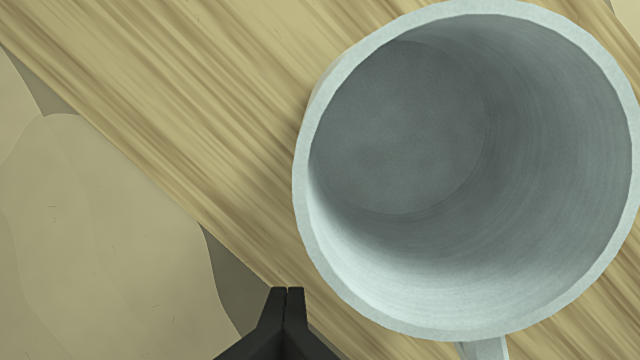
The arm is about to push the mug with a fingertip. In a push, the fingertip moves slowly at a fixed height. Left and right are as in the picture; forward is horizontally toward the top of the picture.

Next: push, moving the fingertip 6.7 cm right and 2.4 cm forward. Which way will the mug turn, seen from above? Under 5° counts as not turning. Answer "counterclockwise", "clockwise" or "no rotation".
counterclockwise

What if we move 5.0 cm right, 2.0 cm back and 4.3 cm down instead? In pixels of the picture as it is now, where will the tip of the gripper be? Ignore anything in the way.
(408, 297)

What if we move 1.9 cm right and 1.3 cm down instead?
(342, 286)

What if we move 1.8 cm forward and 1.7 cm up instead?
(282, 278)
